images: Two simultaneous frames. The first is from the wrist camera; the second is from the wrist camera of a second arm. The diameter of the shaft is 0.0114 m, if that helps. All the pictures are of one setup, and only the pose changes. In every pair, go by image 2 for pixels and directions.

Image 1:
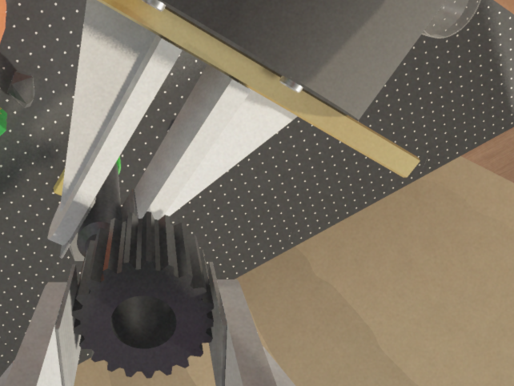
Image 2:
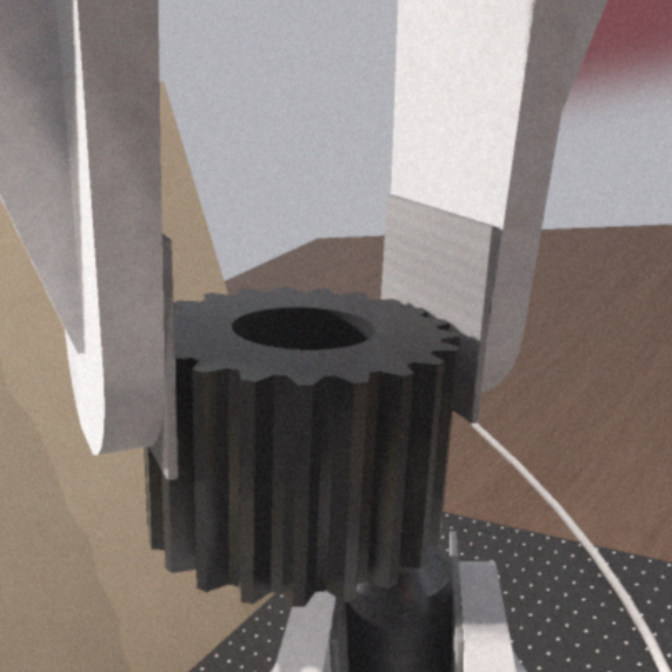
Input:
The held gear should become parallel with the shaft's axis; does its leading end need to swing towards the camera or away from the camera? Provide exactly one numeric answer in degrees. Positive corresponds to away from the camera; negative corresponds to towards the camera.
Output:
2

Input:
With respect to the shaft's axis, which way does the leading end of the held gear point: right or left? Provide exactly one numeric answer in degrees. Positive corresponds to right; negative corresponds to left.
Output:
-5

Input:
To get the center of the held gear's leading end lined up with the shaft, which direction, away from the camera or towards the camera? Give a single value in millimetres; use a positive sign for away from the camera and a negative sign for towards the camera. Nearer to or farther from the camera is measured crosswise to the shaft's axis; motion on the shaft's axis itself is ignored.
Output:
3

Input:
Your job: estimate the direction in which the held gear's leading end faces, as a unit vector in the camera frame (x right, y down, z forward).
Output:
[-0.07, 0.95, 0.31]

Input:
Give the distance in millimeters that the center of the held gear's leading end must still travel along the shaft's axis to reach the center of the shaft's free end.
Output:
7 mm

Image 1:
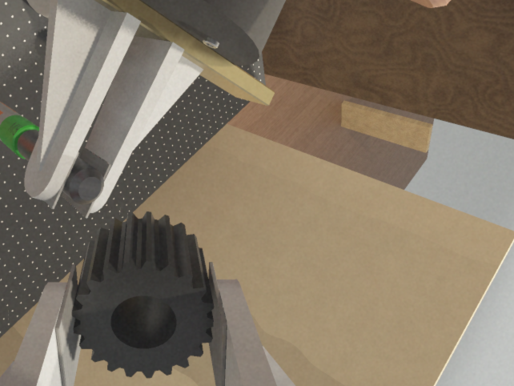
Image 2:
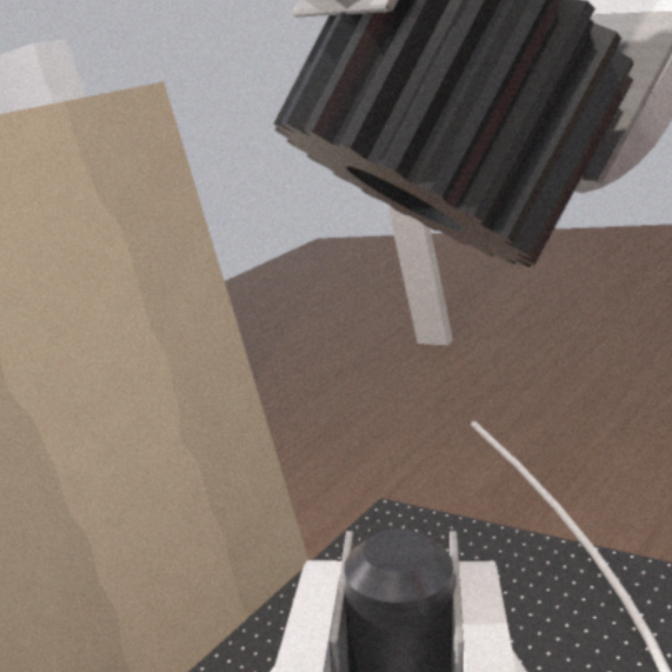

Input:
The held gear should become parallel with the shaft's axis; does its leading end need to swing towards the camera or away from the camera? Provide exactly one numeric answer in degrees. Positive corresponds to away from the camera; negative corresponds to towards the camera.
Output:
18

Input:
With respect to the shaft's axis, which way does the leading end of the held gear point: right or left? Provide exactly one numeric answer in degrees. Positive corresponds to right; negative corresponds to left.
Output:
-29

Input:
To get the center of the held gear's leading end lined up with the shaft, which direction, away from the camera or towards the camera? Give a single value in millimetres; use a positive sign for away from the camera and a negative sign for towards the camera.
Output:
-6

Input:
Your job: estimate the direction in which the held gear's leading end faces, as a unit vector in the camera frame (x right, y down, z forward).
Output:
[-0.47, 0.88, 0.04]

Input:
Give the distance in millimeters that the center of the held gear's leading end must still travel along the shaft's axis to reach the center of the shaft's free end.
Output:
35 mm
